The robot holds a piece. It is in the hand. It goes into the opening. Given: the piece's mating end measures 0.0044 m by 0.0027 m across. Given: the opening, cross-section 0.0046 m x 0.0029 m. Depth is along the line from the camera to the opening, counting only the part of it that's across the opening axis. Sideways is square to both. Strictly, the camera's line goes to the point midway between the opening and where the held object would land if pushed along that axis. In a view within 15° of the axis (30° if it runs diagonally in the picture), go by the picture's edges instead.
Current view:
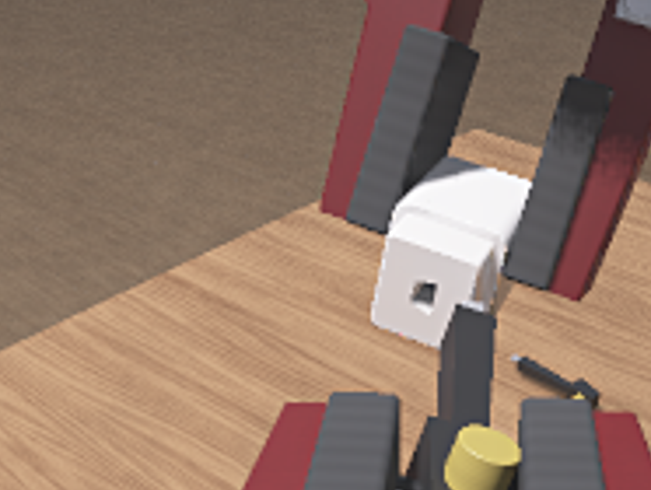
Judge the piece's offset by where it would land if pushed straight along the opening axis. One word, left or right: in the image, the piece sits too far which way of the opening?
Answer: right

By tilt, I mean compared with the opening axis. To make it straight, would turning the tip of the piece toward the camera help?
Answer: Yes

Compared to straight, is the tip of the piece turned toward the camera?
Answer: No

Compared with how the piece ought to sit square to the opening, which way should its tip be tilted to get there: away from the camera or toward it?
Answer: Toward it

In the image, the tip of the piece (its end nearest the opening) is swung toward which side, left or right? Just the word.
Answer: left

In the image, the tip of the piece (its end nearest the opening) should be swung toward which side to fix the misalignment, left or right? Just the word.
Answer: right
